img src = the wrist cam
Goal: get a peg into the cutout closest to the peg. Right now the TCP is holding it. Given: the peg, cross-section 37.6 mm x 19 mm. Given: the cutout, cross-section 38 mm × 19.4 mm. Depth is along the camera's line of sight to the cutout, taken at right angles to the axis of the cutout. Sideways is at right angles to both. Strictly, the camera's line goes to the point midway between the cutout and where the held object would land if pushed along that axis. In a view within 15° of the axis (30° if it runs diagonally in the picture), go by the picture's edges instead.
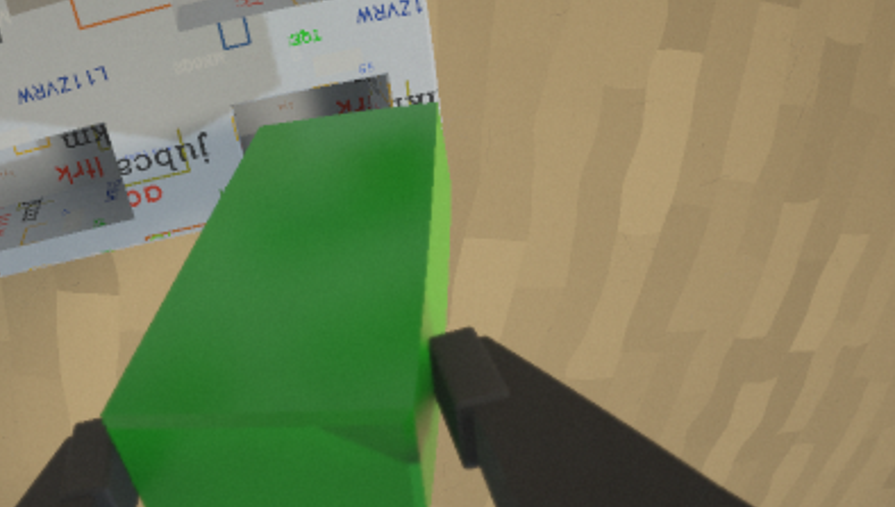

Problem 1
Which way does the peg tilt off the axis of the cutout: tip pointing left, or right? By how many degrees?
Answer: Right, 17°
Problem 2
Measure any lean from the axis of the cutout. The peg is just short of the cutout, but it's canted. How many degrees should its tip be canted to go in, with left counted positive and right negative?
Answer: +17°
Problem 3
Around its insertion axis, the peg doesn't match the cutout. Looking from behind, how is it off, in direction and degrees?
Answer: Counter-clockwise by 3°
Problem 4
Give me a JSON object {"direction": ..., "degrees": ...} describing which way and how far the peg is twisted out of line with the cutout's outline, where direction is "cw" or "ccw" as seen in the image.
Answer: {"direction": "ccw", "degrees": 3}
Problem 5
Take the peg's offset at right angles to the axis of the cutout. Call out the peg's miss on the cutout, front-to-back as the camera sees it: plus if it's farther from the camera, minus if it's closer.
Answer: -2.3 mm
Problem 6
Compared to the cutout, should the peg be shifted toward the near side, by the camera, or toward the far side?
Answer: Toward the far side, 2.3 mm.
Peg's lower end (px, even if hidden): [356, 152]
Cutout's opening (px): [316, 127]
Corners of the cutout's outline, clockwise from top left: [231, 107], [386, 74], [396, 147], [248, 178]
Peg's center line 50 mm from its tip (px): [320, 284]
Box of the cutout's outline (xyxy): [231, 74, 396, 178]
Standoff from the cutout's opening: 27.2 mm
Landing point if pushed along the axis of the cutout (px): [333, 109]
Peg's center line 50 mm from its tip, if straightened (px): [418, 278]
